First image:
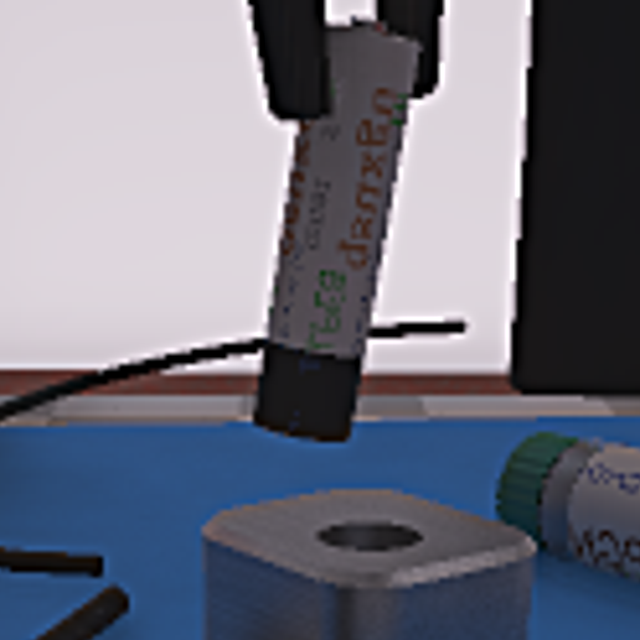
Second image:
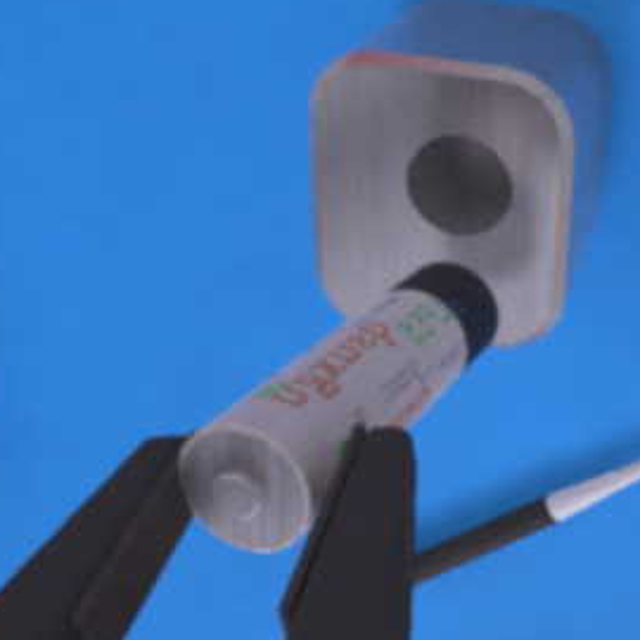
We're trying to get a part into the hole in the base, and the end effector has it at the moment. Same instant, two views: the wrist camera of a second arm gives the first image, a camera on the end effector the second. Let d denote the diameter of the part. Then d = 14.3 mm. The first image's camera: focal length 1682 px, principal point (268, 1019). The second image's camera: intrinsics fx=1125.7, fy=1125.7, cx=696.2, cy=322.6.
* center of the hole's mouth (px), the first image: (369, 536)
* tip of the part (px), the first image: (301, 432)
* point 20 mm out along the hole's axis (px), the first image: (373, 387)
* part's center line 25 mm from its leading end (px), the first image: (332, 241)
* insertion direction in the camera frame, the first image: [0.00, 0.86, 0.51]
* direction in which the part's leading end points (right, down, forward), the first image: [-0.16, 0.87, 0.46]
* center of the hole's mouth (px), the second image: (459, 186)
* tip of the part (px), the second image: (451, 309)
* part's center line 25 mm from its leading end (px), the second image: (364, 385)
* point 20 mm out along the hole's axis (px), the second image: (420, 239)
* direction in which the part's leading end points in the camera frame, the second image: [0.21, -0.36, 0.91]
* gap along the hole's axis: 12 mm
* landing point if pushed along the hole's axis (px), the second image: (472, 274)
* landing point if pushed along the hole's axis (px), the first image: (300, 519)
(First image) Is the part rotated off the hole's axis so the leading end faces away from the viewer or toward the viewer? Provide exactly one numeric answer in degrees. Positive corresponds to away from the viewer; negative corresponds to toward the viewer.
-3
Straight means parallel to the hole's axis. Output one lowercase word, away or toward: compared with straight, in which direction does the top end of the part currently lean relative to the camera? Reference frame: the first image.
away
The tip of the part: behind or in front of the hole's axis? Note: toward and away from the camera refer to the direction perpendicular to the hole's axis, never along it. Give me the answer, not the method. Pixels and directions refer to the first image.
behind
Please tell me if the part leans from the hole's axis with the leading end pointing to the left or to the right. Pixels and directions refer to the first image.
left
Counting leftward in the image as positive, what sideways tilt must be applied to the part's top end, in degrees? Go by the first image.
9°
